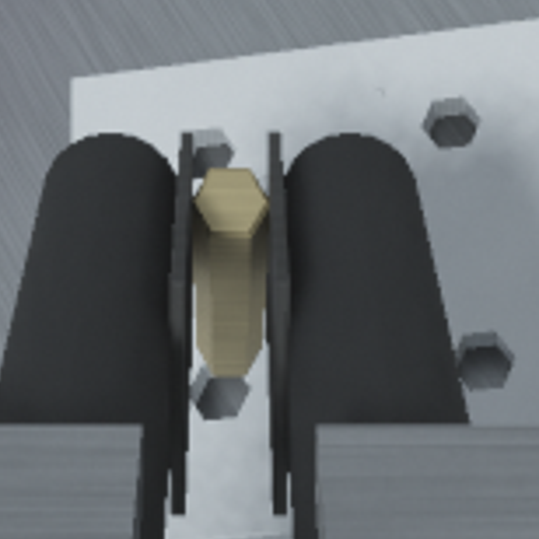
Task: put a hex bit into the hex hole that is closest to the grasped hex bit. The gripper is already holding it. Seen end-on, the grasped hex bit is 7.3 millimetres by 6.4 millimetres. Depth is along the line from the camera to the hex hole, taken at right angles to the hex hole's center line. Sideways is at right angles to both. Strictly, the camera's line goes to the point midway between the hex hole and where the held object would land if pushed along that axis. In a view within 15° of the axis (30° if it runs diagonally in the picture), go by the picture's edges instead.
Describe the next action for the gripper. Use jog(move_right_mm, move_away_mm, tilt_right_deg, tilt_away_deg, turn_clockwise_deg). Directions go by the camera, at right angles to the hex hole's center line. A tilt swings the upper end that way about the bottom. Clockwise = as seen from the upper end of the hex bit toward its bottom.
jog(-3.4, 6.5, -7, 7, -4)
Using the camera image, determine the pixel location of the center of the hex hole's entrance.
x=219, y=390
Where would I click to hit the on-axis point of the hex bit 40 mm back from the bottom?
x=230, y=235
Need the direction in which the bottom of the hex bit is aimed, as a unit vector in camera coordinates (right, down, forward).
[-0.02, 0.51, 0.86]
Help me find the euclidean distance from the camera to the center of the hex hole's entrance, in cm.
24.9 cm
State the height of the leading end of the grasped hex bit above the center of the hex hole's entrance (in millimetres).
28.7 mm
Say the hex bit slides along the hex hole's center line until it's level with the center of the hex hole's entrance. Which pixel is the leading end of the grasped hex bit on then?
x=267, y=421
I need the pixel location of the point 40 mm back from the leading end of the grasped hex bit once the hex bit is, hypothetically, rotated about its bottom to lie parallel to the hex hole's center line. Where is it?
x=159, y=214
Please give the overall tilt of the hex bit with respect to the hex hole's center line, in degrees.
10.1°
